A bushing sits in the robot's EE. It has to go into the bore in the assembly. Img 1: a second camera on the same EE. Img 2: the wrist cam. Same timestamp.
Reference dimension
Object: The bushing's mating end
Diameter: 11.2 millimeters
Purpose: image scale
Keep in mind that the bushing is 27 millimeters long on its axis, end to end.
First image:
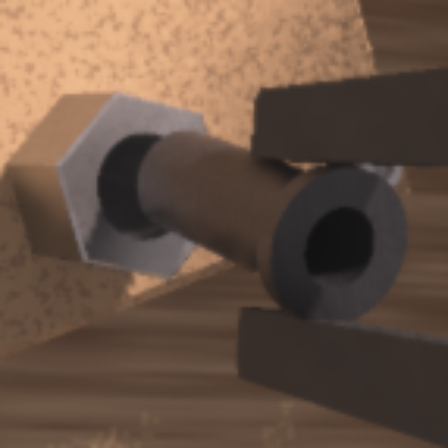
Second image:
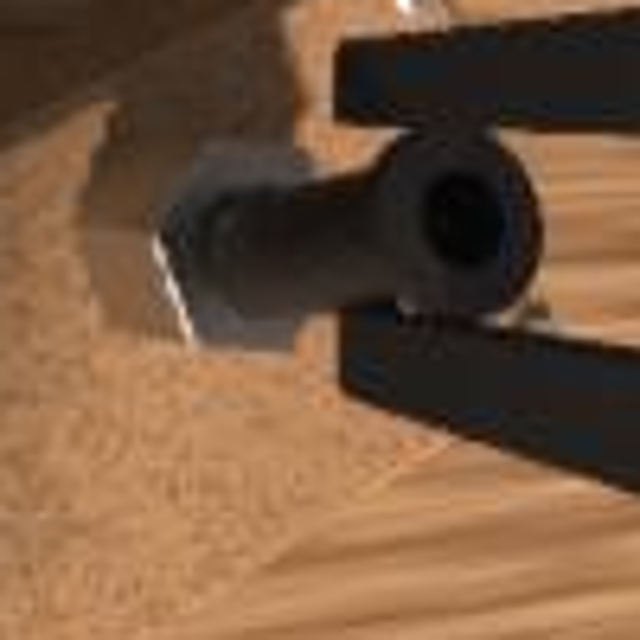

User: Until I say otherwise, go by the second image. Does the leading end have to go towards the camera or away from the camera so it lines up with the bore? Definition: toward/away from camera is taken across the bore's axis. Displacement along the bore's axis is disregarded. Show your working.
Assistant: The second image: leading end at (260, 260), bore at (253, 245)
The first image: leading end at (182, 180), bore at (145, 186)
Let g be the gap along the axis, d the offset away from the second image's camera, and s the offset downward in the second image
s ≈ 1.3 mm
In the second image it looks 0.7 mm out along the axis: 0.61 g + 0.79 d = 0.7
In the first image it looks 3.9 mm out along the axis: 0.48 g - 0.86 d + 0.14 s = 3.9
Solving: g = 3.9 mm, d = -2.1 mm
Answer: Away
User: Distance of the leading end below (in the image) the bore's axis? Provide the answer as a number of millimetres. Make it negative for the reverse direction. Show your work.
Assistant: Leading end at (260, 260), bore at (253, 245)
Gap along the axis ≈ 3.9 mm
Pushed straight in, it lands at (232, 257)
Its miss has a component of 14.4 px down in the image
Scale that way ≈ 11.25 px/mm
Offset = 14.4 / 11.25 = 1.3 mm
Answer: 1.3
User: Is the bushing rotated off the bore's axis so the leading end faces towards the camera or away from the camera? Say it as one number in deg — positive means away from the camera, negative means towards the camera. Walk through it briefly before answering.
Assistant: If it were straight, the bushing would be seen about 38° from end-on
It's seen about 34° from end-on
Its back end leans 38 - 34 = 4° towards the camera, so its leading end points away from the camera
Answer: 4
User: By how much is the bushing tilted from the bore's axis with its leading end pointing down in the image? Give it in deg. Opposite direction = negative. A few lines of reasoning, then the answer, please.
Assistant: Leading end at (260, 260)
20 mm back along its center line: (404, 231)
If it were straight, that would be at (420, 282)
The difference has a component of 48.7 px up in the image
At about 12.91 px/mm, that's 48.7 / 12.91 = 3.8 mm
Its back end leans asin(3.8 / 20) = 11° that way, so its leading end points down in the image
Answer: 11
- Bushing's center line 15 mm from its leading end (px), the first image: (264, 215)
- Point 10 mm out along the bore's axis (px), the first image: (193, 189)
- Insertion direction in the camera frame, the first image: [-0.31, 0.02, 0.95]
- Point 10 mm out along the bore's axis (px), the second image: (326, 254)
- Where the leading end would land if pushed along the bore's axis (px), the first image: (164, 179)
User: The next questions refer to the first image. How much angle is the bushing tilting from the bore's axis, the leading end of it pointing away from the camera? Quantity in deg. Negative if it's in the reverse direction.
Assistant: -3
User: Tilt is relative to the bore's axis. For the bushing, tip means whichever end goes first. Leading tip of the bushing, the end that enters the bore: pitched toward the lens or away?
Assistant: Toward the lens
